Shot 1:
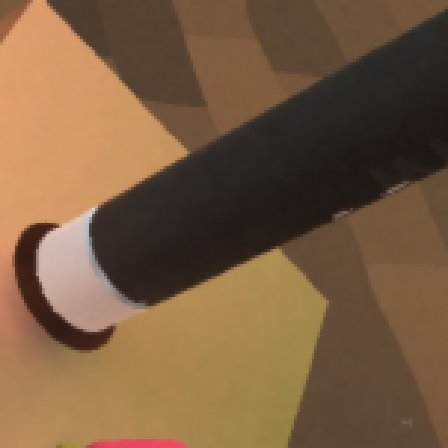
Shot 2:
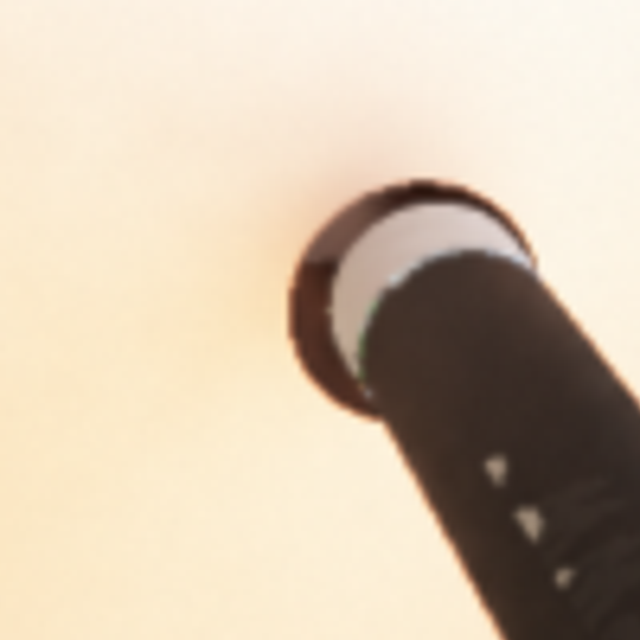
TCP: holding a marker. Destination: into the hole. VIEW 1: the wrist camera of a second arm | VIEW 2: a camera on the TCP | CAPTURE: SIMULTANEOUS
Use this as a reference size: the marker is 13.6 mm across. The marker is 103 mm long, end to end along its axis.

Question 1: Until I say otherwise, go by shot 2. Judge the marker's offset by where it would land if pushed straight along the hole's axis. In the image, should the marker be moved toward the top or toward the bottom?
Bottom
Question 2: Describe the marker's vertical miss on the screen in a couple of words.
Too far up
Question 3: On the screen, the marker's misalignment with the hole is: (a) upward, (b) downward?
(a) upward
